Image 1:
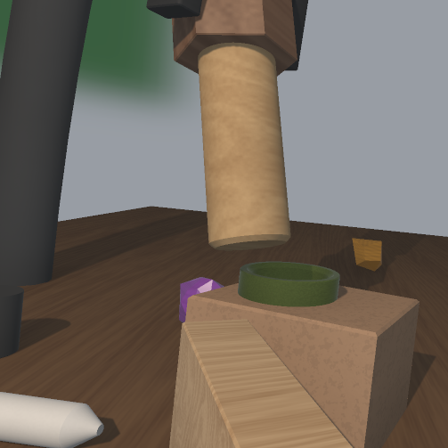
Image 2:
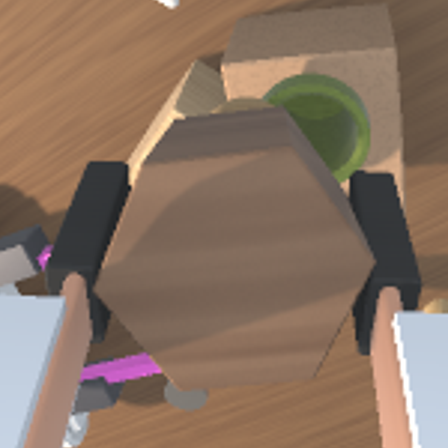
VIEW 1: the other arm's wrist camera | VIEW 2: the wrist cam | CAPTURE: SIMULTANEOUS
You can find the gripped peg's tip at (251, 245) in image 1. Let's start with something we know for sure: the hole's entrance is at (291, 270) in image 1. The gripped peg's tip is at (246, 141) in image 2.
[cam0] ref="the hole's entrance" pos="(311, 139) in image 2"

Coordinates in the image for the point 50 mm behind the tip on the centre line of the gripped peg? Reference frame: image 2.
(242, 173)
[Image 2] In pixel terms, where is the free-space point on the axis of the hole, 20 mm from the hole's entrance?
(309, 167)
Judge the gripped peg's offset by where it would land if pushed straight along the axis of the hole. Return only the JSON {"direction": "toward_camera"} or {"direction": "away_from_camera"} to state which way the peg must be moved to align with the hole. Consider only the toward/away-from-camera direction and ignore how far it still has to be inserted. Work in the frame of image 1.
{"direction": "away_from_camera"}
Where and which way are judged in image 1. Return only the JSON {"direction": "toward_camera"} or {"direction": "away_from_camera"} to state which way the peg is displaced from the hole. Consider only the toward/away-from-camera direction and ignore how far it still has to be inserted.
{"direction": "toward_camera"}
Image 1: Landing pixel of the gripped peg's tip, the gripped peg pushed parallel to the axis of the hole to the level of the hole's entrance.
(248, 274)
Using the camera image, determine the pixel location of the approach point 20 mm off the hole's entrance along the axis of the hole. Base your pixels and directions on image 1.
(296, 225)
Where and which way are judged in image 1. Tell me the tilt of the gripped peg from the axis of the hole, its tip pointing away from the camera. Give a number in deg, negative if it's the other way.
-15
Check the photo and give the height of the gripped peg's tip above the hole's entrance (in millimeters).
12 mm
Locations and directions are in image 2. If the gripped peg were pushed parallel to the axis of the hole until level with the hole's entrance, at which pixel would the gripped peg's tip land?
(249, 125)
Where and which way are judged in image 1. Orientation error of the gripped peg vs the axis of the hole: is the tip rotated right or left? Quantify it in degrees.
Right, 11 degrees
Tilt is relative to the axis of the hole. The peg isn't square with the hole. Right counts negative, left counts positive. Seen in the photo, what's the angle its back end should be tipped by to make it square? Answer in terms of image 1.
-11°
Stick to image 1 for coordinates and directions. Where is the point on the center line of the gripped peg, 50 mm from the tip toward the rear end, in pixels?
(242, 126)
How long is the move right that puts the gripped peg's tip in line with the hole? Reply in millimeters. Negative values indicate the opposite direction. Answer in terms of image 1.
+17
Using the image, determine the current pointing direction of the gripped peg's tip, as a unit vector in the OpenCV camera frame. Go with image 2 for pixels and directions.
[0.05, -0.35, 0.94]
